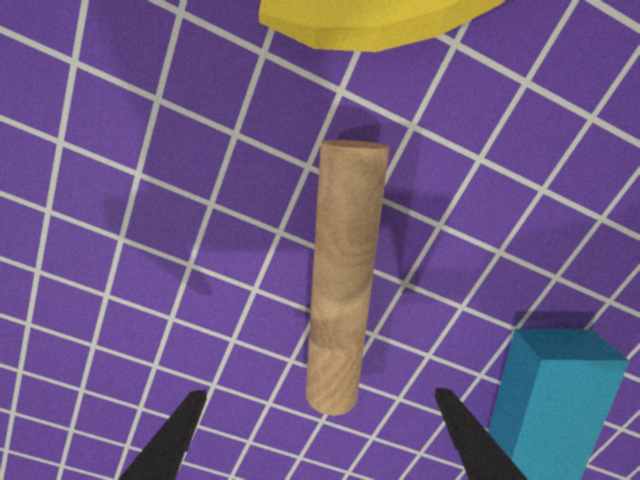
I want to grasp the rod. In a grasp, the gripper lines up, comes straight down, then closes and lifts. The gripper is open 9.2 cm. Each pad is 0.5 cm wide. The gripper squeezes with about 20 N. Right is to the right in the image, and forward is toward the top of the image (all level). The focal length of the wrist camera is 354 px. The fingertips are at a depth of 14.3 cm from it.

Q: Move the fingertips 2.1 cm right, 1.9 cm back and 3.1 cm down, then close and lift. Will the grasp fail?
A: No.
